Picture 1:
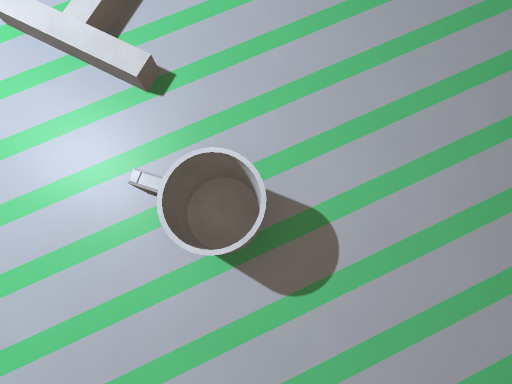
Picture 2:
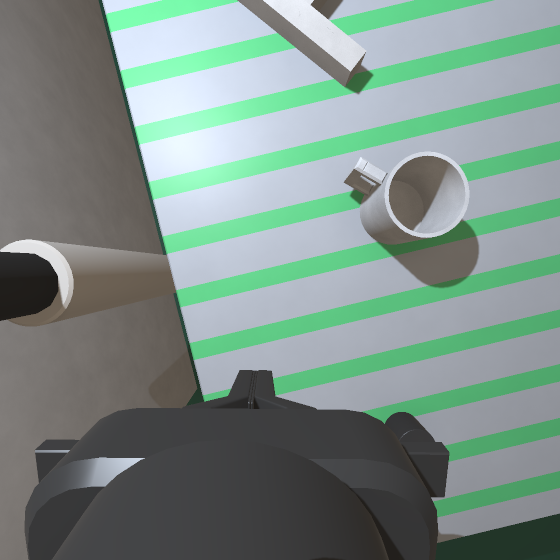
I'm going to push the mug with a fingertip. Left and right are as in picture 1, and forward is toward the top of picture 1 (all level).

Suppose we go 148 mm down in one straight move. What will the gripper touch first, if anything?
Nothing
